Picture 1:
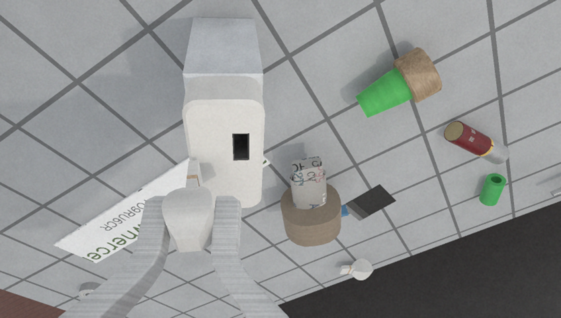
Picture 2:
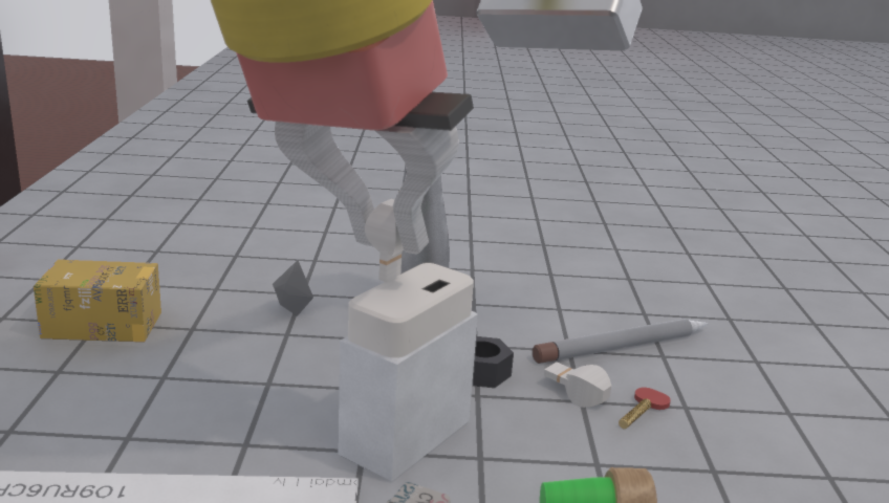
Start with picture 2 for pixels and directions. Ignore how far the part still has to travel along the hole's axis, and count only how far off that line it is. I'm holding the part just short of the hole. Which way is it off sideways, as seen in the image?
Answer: Left.

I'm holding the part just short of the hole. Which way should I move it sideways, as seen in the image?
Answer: Right.

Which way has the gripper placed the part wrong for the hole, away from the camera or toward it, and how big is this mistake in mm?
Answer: Away from the camera, 2 mm.
